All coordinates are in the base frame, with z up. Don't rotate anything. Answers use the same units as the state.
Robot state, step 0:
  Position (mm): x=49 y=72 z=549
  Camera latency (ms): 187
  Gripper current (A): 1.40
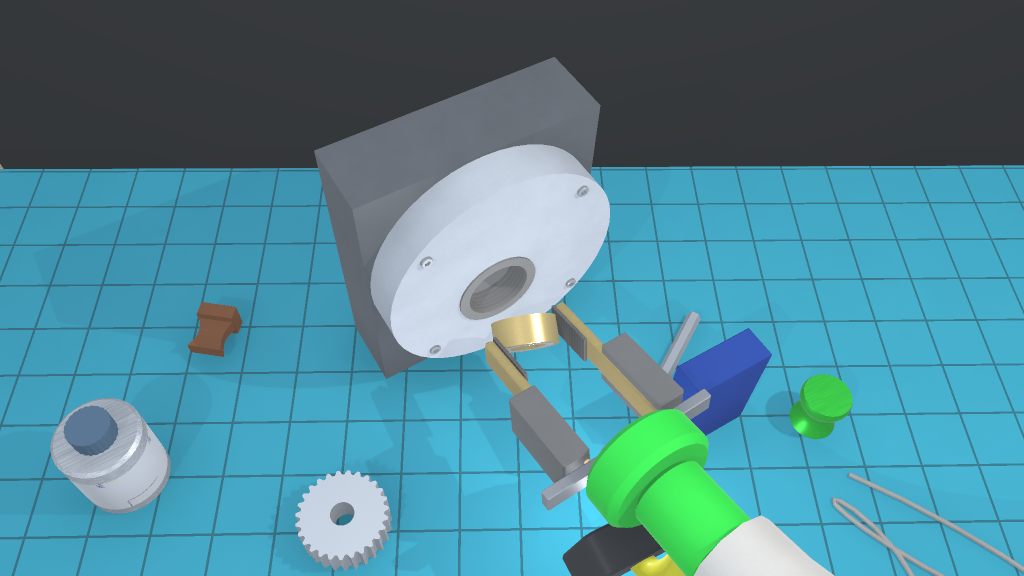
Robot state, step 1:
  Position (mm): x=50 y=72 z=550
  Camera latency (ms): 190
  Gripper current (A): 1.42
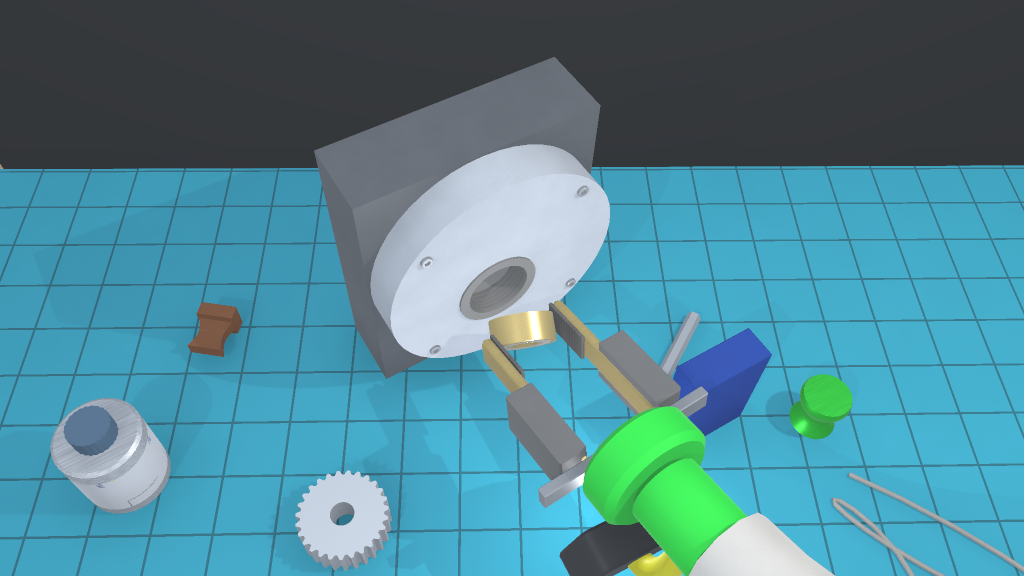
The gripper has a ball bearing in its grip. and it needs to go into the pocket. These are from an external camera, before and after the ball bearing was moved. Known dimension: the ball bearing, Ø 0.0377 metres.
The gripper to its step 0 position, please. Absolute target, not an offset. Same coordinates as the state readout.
x=49 y=72 z=549
